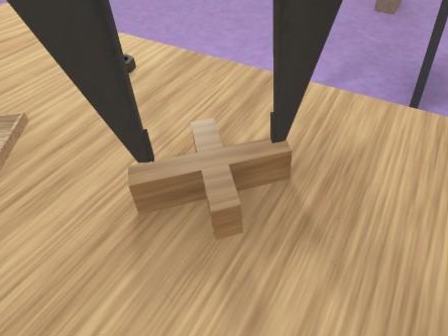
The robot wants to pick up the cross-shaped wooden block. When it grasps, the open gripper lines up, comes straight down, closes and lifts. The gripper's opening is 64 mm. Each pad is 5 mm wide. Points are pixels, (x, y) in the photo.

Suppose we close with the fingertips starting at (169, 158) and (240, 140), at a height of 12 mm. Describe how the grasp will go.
It's held firmly, and lifts cleanly.
